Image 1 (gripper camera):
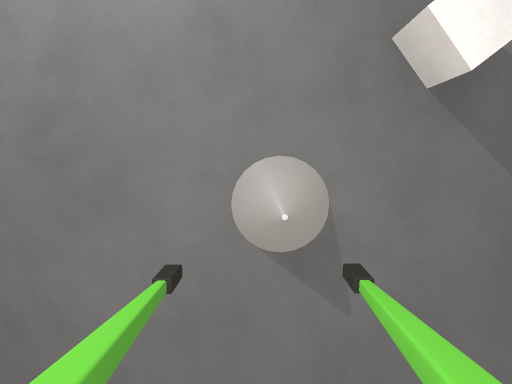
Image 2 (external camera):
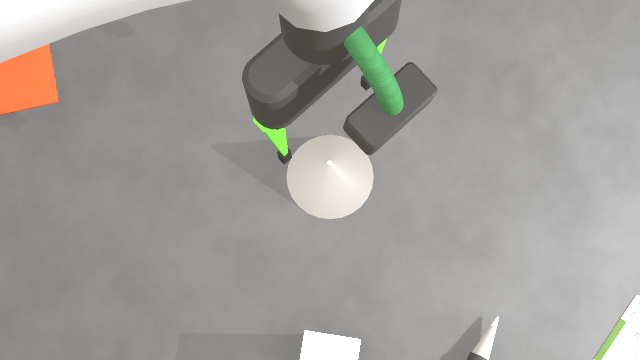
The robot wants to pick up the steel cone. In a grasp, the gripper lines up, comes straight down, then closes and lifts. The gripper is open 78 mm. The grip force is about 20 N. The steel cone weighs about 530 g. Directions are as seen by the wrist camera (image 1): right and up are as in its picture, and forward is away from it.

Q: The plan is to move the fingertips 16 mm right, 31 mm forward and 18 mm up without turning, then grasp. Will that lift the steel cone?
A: No

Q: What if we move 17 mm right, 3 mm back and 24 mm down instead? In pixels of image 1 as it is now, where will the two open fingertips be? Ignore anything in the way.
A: [216, 323] and [379, 323]

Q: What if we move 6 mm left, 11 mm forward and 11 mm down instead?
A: [176, 285] and [324, 285]
